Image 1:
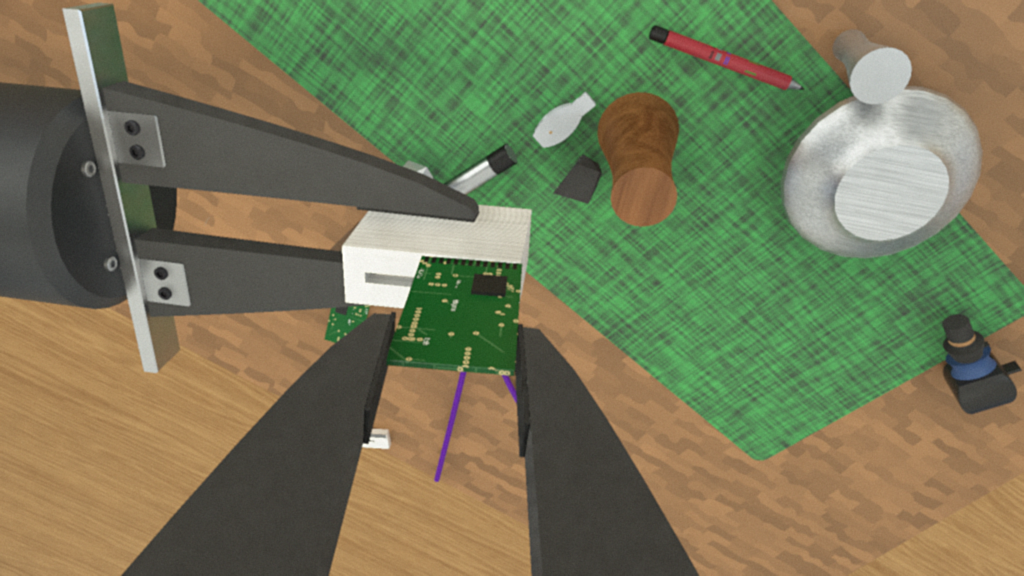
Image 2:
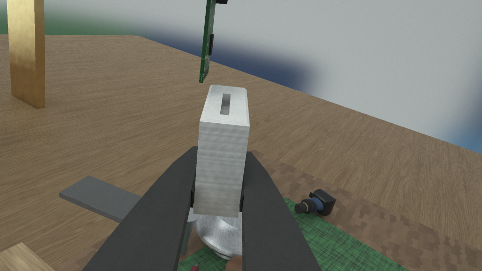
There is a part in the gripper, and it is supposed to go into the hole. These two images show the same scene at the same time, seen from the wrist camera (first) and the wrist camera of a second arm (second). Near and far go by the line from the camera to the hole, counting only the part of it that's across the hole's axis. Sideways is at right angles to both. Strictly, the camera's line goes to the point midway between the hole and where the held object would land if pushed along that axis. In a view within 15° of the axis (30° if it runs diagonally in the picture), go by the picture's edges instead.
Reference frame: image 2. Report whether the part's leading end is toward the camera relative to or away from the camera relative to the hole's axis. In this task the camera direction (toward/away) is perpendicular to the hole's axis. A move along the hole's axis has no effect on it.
away
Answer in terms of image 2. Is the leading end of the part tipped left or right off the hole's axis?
left
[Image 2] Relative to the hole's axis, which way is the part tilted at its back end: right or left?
right
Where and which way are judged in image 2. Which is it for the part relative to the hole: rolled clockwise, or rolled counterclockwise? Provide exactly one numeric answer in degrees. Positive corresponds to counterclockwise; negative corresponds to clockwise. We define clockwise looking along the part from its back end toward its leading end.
-1
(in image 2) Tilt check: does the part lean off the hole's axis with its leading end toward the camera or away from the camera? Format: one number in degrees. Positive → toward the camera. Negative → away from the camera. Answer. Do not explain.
3
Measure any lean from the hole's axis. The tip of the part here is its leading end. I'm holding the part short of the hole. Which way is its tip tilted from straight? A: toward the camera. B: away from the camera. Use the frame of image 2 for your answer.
A
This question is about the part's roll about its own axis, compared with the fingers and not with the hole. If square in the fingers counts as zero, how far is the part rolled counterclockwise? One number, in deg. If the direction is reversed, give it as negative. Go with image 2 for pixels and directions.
3
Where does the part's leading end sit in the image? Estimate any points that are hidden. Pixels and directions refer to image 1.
x=471, y=261
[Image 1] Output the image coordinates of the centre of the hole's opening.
x=414, y=282
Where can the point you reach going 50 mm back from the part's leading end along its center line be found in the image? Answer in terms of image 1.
x=450, y=368
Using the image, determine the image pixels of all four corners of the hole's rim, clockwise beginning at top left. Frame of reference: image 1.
x=364, y=272, x=465, y=281, x=464, y=292, x=364, y=282
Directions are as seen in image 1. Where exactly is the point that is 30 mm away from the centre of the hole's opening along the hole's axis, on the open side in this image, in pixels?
x=388, y=335
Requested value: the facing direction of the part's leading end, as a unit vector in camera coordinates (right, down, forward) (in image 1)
[0.06, -0.49, 0.87]
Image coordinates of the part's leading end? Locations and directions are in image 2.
x=204, y=77
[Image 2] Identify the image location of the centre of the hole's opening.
x=225, y=103
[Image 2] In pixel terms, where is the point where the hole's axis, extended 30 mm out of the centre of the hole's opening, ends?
x=233, y=30
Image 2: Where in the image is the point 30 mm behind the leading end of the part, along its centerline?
x=210, y=8
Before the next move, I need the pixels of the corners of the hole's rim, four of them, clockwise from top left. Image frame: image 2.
x=223, y=93, x=230, y=94, x=229, y=115, x=219, y=114
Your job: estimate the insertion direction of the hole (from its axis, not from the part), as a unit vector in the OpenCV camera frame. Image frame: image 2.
[-0.11, 0.91, 0.39]
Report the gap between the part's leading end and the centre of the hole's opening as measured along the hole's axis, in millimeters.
6 mm
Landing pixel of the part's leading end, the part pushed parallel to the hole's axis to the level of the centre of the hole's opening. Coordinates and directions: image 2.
x=203, y=89
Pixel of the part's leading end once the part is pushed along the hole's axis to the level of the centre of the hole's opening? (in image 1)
x=475, y=252
